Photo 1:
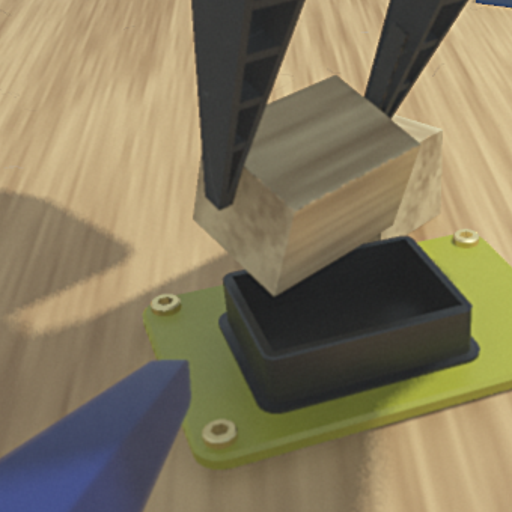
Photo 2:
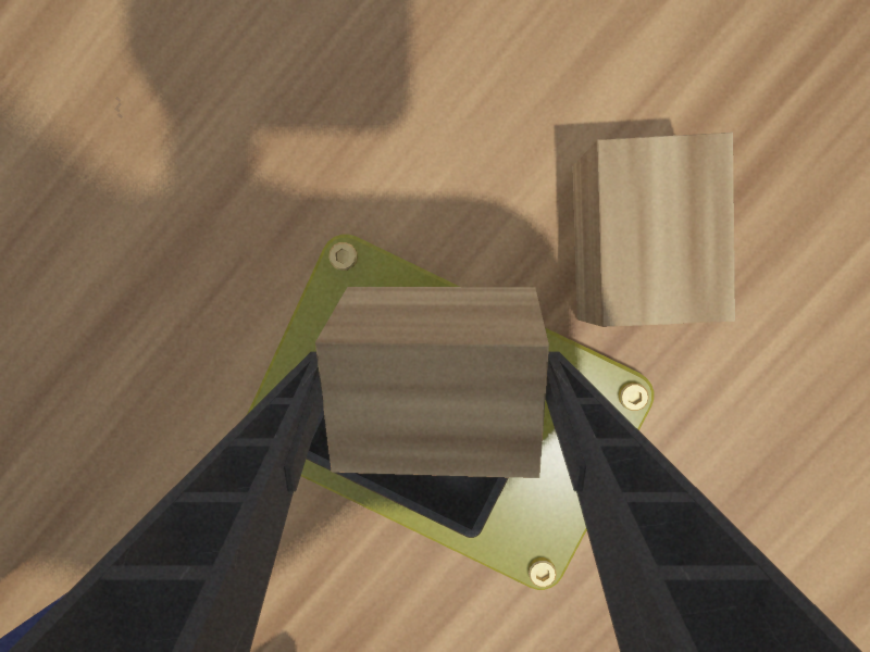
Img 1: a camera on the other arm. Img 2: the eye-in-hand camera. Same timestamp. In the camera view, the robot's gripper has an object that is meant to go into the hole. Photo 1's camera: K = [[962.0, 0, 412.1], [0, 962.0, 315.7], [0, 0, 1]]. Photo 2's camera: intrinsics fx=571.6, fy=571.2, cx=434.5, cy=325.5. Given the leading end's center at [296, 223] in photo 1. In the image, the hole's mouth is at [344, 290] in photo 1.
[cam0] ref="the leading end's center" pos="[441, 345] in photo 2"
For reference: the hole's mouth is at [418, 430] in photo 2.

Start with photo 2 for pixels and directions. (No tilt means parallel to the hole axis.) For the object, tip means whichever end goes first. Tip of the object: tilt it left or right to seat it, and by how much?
Left by 2°

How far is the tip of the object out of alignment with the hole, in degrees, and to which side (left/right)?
2 degrees, right

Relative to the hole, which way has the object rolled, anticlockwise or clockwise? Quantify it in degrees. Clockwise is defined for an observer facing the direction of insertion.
26° anticlockwise

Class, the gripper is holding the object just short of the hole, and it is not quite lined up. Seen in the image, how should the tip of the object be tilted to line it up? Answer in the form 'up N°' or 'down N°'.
down 21°

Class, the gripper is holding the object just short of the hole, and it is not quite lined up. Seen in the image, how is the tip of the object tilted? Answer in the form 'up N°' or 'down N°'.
up 21°

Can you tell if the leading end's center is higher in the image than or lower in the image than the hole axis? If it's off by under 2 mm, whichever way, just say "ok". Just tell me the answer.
Higher

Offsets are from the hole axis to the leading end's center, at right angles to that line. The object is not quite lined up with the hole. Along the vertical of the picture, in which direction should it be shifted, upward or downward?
Downward

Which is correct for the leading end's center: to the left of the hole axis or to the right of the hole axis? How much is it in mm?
5 mm right

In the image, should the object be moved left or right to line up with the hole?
Left
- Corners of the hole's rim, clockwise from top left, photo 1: [231, 276], [404, 238], [462, 304], [273, 351]
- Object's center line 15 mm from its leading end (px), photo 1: [308, 172]
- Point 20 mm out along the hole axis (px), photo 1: [341, 204]
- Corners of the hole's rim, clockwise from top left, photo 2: [364, 329], [532, 411], [471, 530], [307, 450]
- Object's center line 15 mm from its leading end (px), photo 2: [436, 383]
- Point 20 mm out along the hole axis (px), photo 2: [410, 458]
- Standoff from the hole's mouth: 7 mm
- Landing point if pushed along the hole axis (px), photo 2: [442, 342]
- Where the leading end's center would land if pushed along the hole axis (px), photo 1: [298, 249]

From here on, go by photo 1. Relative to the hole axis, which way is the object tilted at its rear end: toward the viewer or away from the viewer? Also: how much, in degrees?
17° toward
